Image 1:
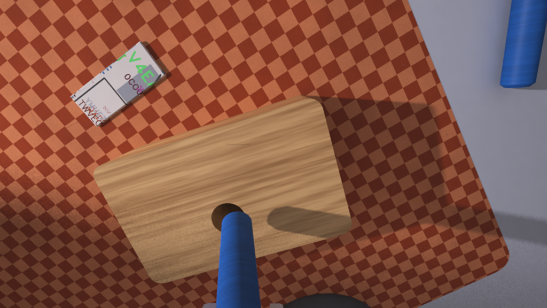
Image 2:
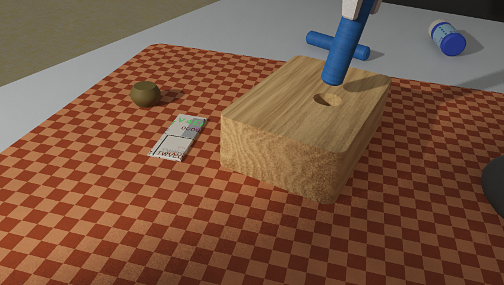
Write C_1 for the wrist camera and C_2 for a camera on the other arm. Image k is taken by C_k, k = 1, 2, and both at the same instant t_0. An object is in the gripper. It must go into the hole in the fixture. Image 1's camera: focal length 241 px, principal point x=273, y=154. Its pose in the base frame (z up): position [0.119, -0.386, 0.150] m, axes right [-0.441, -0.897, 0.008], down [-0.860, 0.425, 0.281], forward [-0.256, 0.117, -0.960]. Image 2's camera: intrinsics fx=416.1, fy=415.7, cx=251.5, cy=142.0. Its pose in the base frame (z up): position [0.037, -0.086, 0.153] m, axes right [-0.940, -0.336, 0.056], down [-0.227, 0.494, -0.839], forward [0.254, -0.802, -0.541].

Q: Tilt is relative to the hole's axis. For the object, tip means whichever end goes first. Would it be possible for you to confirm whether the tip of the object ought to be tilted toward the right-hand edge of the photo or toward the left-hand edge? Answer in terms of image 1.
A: It ought to be tilted toward the right-hand edge.
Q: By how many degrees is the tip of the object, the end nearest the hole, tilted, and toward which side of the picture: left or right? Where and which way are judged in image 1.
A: 10° to the left
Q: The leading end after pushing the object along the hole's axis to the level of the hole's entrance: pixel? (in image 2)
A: x=328, y=94
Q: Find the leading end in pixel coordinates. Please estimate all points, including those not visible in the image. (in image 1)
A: x=236, y=221
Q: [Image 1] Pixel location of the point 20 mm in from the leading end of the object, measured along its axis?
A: x=237, y=251
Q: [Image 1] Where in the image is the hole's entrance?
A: x=228, y=218
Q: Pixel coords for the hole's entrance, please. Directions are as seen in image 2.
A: x=327, y=99
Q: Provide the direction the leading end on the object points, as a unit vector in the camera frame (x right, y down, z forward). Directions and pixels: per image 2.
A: [-0.24, 0.83, 0.51]
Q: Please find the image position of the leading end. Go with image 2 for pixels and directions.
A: x=330, y=82
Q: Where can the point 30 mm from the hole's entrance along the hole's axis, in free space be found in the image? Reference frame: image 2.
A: x=335, y=55
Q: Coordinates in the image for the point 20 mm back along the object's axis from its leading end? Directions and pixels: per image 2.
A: x=341, y=53
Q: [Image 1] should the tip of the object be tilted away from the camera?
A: yes
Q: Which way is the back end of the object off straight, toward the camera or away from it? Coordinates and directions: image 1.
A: Away from the camera, by 4°.
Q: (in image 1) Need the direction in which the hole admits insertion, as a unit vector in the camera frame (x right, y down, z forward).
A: [-0.01, -0.28, 0.96]
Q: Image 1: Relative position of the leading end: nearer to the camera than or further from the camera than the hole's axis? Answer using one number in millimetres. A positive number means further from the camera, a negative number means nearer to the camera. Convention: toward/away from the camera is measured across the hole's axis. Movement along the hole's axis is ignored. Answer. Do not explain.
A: -5.4
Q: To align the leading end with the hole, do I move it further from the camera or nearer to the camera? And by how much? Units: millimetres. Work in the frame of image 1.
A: 5.4 mm further
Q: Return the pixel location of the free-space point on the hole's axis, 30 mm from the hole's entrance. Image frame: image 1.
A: x=216, y=256
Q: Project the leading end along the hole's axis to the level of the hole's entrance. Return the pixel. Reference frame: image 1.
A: x=239, y=212
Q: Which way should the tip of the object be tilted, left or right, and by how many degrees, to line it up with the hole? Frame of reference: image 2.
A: Right, 10 degrees
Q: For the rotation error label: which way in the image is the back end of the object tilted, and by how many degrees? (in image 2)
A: Right, 10°
